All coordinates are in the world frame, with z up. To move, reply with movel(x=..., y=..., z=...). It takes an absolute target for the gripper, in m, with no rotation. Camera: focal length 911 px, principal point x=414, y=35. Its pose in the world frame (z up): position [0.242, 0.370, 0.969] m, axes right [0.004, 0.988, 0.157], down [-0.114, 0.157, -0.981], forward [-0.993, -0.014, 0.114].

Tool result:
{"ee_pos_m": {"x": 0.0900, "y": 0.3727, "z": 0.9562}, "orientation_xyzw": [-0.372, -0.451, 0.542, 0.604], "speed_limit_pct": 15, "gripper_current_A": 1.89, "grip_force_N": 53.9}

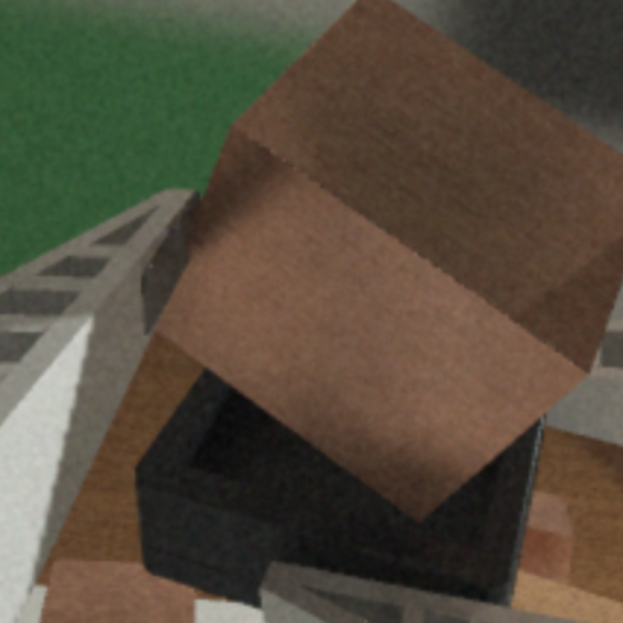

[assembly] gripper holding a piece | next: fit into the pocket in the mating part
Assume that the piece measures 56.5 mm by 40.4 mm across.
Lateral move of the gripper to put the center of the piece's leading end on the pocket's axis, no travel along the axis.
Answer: movel(x=0.0888, y=0.3767, z=0.9572)

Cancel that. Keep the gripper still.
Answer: movel(x=0.0900, y=0.3727, z=0.9562)

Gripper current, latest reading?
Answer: 1.89 A
